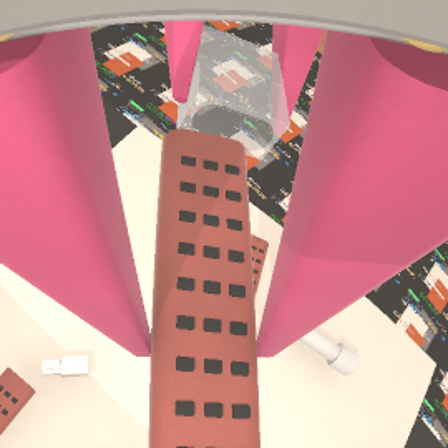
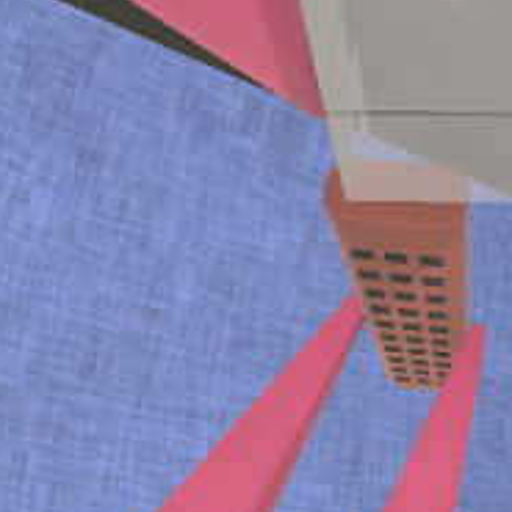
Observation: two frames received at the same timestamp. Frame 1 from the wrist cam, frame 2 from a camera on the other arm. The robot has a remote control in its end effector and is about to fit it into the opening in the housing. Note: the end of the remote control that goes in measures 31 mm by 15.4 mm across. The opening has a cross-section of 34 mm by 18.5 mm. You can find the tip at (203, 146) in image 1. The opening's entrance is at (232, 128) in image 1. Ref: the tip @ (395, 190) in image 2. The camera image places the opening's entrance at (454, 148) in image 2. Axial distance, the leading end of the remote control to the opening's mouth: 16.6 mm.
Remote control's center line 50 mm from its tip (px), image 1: (203, 256)
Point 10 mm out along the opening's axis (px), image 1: (233, 144)
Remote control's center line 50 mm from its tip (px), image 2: (411, 281)
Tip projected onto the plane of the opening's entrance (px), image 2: (389, 147)
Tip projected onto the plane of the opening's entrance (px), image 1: (204, 119)

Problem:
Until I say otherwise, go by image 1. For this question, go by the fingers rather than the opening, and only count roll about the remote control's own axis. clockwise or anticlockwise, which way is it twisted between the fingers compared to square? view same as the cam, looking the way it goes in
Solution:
clockwise

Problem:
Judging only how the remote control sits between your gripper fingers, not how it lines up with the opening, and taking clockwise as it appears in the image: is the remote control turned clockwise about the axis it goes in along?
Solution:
Yes

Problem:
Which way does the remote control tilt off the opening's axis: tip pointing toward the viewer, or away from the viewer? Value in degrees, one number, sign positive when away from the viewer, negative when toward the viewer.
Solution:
-1.3

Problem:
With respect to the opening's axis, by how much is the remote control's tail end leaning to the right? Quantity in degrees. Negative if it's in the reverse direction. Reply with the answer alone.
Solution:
0.6

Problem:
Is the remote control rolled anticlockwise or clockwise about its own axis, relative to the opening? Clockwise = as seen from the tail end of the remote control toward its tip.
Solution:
Anticlockwise

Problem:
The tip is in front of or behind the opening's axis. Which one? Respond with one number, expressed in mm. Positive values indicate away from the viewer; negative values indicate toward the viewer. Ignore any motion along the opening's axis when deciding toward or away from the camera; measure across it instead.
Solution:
-5

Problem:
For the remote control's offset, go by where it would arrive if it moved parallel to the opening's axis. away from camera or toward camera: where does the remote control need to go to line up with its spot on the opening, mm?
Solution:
away from camera, 5 mm

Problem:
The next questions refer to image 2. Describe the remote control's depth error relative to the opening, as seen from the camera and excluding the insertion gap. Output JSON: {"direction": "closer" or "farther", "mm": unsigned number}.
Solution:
{"direction": "farther", "mm": 1}

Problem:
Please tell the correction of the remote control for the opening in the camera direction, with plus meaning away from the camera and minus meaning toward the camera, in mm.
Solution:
-1 mm
